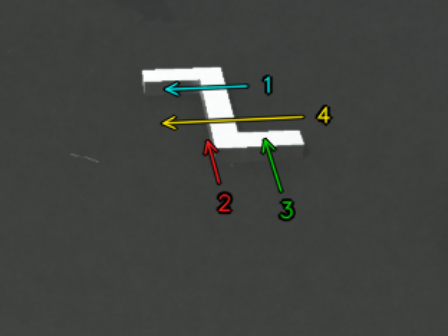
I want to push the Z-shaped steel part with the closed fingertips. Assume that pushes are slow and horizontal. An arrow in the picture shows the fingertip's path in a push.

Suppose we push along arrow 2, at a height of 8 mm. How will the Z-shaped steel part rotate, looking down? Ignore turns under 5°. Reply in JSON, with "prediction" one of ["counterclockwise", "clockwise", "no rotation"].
{"prediction": "no rotation"}
